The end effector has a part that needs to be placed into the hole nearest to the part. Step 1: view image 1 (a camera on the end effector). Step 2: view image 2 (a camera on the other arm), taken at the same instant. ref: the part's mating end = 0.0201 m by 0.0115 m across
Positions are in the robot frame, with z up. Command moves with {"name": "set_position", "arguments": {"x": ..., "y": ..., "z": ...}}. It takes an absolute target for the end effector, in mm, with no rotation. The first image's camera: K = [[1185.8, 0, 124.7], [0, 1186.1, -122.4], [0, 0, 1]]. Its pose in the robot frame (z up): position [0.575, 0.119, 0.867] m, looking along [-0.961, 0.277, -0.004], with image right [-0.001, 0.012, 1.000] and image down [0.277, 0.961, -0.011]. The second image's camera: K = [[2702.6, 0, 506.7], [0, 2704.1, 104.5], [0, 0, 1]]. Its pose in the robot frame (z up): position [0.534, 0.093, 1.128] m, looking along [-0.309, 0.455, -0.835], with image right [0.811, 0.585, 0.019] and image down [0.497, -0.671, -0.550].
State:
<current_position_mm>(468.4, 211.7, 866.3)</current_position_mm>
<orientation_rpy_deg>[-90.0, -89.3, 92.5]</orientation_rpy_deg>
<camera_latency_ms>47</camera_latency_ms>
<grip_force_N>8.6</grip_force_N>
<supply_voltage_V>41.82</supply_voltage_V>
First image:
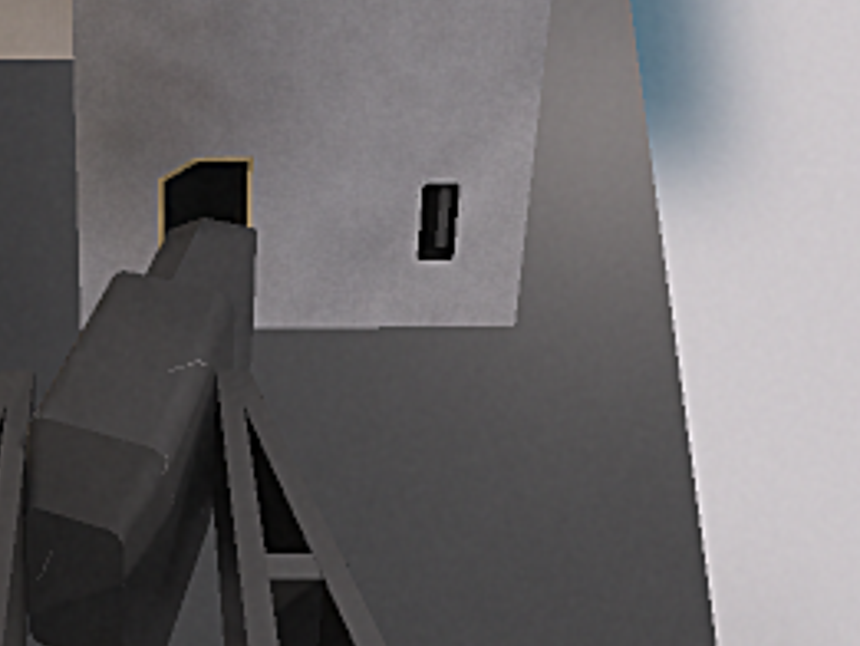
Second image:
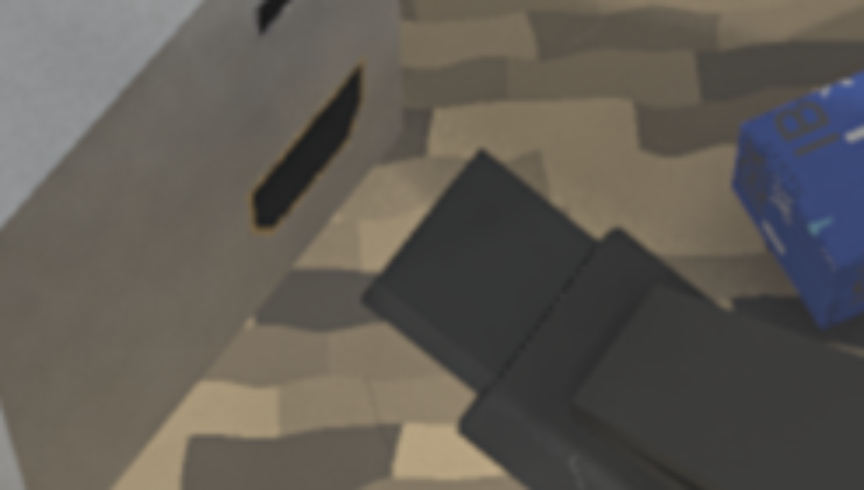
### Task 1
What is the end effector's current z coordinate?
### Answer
866.3

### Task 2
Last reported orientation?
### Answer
[-90.0, -89.3, 92.5]

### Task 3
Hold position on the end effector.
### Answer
{"name": "set_position", "arguments": {"x": 468.4, "y": 211.7, "z": 866.3}}
